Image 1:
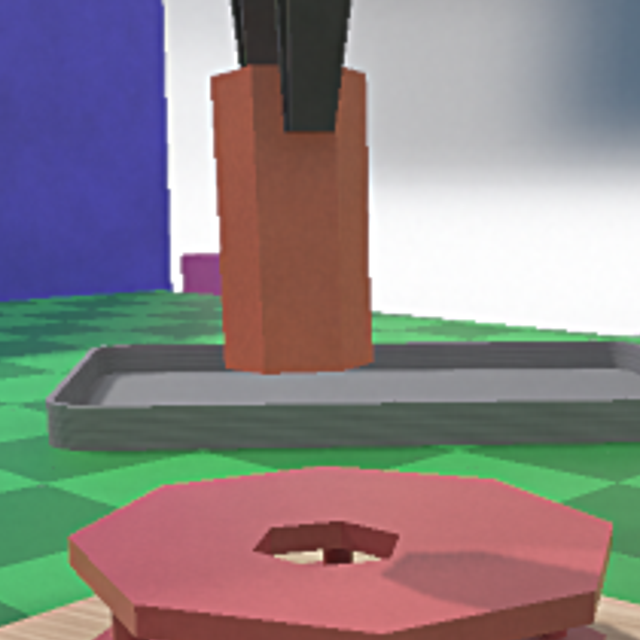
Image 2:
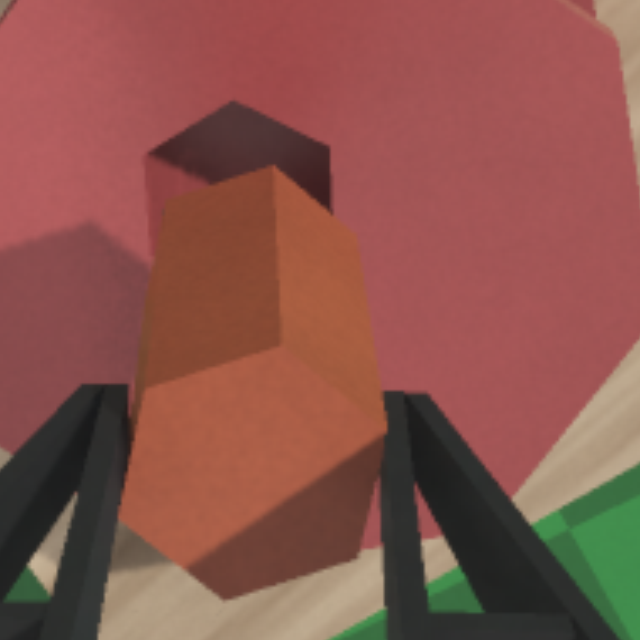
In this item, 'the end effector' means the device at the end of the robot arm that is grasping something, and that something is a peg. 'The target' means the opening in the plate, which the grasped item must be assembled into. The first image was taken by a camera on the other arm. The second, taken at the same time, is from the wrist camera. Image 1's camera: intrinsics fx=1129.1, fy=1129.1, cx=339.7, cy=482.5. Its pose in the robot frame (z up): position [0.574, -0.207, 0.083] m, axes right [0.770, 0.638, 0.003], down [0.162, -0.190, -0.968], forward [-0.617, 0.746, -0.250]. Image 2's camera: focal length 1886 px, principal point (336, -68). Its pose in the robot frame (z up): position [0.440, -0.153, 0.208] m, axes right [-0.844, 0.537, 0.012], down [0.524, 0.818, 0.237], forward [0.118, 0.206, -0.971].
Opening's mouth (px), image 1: (327, 542)
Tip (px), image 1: (299, 365)
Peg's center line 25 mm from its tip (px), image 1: (291, 159)
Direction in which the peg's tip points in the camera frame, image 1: [0.03, 0.97, 0.22]
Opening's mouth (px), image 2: (239, 201)
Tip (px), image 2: (250, 269)
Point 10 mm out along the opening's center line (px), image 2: (235, 242)
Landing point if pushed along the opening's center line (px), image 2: (258, 169)
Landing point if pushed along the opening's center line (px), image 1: (300, 540)

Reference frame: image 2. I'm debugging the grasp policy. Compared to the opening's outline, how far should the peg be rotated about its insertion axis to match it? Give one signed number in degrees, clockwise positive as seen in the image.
-15°

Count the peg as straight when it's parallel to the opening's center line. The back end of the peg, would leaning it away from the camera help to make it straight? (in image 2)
Yes

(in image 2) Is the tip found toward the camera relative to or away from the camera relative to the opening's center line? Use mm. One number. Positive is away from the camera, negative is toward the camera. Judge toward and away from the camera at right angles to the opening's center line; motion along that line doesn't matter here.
-3.4

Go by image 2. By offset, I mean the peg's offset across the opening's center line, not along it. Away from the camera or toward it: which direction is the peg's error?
Toward the camera.

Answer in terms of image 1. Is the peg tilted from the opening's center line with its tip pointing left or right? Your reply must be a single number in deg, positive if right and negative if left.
2

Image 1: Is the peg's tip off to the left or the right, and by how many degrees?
The right, 2°
